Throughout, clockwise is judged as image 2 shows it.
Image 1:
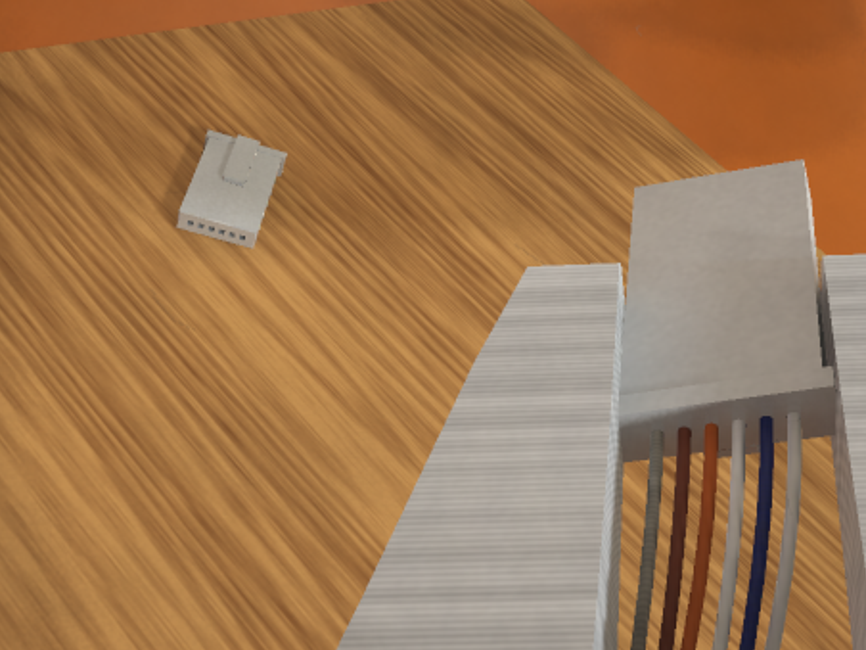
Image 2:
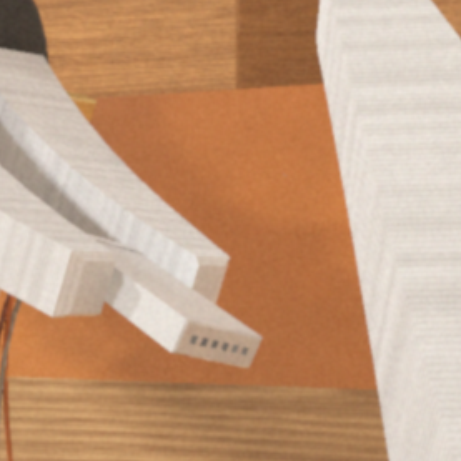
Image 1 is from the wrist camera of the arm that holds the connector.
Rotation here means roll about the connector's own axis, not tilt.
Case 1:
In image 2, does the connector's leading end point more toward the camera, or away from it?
toward

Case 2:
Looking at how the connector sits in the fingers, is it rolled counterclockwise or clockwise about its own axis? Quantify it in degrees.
clockwise, 10°
